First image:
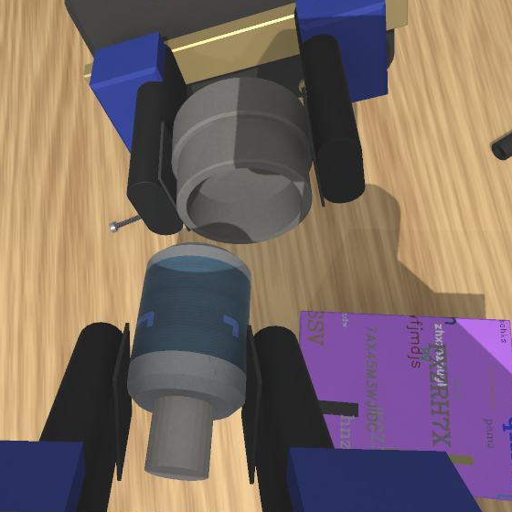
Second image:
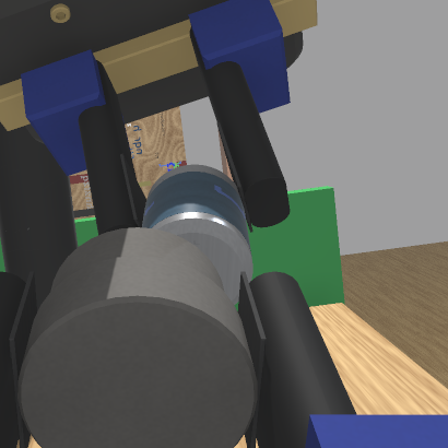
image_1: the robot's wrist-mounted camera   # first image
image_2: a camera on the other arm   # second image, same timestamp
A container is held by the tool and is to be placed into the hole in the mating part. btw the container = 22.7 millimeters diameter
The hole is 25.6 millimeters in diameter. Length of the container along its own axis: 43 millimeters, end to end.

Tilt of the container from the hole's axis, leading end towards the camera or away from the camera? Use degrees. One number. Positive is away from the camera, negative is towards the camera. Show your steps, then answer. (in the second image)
Leading end at (193, 275)
30 mm back along its center line: (194, 207)
If it were straight, that would be at (183, 210)
The difference has a component of 2.6 px towards the camera
At about 3.88 px/mm, that's 2.6 / 3.88 = 0.7 mm
Its rear end leans asin(0.7 / 30) = 1° that way, so its leading end points away from the camera
Final answer: 1
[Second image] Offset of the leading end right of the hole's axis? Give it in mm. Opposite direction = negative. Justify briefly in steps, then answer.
Leading end at (193, 275), hole at (137, 305)
Gap along the axis ≈ 12.7 mm
Pushed straight in, it lands at (199, 312)
Its miss has a component of 61.5 px right
Scale that way ≈ 5.8 px/mm
Offset = 61.5 / 5.8 = 10.6 mm
Final answer: 10.6
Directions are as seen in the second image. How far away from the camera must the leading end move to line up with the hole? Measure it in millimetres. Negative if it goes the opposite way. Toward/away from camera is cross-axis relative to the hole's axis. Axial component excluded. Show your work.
The second image: leading end at (193, 275), hole at (137, 305)
The first image: leading end at (199, 266), hole at (243, 207)
Let g be the gap along the axis, d the offset away from the second image's camera, and s the offset to the right in the second image
s ≈ 10.6 mm
In the second image it looks 5.6 mm out along the axis: 0.54 g - 0.84 d + 0.07 s = 5.6
In the first image it looks 12.3 mm out along the axis: 0.79 g + 0.61 d + 0.07 s = 12.3
Solving: g = 12.8 mm, d = 2.4 mm
Final answer: -2.4
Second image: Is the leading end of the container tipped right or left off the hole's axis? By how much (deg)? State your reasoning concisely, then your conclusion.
Leading end at (193, 275)
30 mm back along its center line: (194, 207)
If it were straight, that would be at (183, 210)
The difference has a component of 10.9 px right
At about 4.27 px/mm, that's 10.9 / 4.27 = 2.6 mm
Its rear end leans asin(2.6 / 30) = 5° that way, so its leading end points left
Final answer: 5 degrees left
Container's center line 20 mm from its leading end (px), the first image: (189, 351)
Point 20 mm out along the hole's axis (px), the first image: (247, 285)
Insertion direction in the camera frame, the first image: [0.02, -0.84, 0.54]
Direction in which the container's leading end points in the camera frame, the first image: [0.11, -0.83, 0.54]
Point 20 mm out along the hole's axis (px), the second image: (137, 250)
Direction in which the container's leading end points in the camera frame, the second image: [-0.08, 0.43, -0.90]
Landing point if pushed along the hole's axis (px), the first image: (199, 220)
